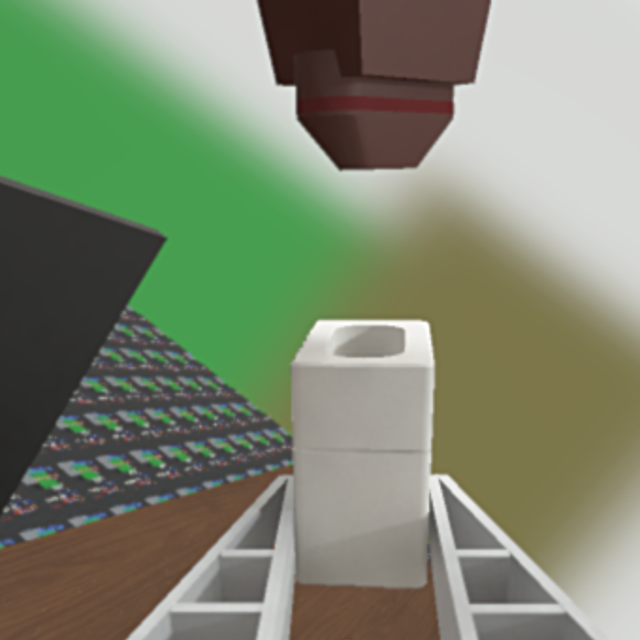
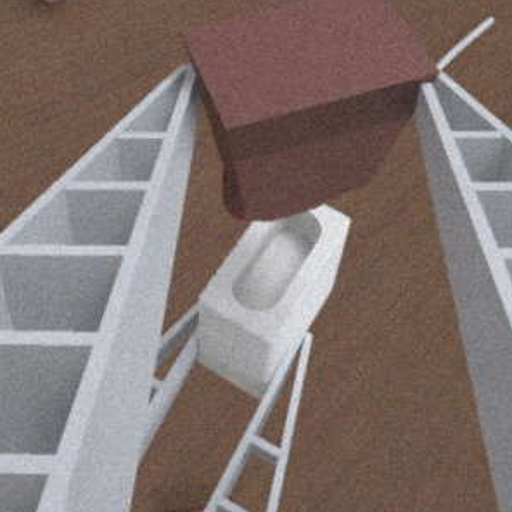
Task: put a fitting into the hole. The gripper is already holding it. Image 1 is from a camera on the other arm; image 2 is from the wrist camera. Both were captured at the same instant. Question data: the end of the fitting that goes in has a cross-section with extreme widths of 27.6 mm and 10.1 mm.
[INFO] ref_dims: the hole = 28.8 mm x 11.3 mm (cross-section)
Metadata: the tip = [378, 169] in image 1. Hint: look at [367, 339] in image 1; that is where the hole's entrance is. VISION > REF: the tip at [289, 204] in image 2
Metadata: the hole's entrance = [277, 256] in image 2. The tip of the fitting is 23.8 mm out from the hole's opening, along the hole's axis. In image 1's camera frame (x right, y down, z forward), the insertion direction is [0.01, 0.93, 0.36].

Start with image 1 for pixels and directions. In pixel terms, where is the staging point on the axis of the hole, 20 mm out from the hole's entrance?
[368, 198]

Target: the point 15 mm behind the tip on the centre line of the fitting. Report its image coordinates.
[377, 48]

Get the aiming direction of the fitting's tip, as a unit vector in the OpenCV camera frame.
[0.03, 0.93, 0.35]

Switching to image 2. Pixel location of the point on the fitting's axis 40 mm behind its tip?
[306, 63]

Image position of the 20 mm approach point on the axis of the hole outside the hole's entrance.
[285, 206]

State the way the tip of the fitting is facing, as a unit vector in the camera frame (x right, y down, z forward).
[-0.03, 0.66, 0.75]

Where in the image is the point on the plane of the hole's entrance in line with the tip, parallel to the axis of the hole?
[279, 265]

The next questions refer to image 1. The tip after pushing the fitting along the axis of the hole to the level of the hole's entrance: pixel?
[376, 341]

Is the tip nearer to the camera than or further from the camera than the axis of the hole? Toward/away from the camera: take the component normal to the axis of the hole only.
Nearer

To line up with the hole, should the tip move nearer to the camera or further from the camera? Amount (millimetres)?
Further, 1.6 mm

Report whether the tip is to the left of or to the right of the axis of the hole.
Right

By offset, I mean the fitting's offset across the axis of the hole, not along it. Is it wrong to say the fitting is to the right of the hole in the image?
No

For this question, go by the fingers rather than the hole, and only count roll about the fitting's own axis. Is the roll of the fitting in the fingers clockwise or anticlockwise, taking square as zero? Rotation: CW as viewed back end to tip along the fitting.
Anticlockwise

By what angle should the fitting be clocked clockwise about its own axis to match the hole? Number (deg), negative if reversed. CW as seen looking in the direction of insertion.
-38

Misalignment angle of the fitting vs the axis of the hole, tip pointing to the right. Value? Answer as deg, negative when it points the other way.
1

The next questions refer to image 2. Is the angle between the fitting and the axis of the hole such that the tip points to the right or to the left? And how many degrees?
Right, 1°

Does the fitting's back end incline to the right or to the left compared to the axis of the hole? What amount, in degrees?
Left, 1°
